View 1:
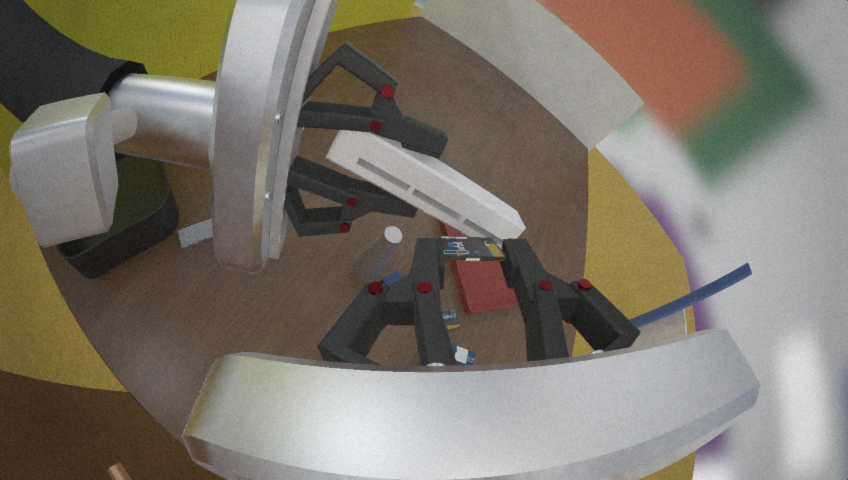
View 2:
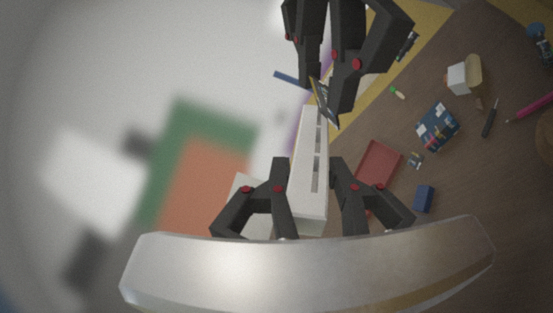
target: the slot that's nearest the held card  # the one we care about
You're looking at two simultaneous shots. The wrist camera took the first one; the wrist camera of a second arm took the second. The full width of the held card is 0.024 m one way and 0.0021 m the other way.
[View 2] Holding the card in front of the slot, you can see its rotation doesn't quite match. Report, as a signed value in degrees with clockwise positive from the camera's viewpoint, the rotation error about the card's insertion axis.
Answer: -32 degrees
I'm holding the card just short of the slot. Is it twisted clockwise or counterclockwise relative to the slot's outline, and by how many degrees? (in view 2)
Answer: Counterclockwise, 32 degrees.
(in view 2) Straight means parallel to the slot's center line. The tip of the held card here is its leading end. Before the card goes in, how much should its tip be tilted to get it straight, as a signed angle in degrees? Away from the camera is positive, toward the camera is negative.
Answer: -14°
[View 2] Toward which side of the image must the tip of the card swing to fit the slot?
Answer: Left
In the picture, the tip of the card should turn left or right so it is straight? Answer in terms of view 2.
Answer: left
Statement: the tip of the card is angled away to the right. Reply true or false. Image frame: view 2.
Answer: true
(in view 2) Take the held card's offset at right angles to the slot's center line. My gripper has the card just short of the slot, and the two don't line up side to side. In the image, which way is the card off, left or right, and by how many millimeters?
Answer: Right, 7.5 mm
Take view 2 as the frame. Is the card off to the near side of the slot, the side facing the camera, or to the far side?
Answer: near
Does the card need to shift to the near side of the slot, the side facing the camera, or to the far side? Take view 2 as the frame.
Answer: far
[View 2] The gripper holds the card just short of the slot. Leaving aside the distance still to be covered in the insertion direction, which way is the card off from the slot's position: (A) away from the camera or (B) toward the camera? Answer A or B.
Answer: B
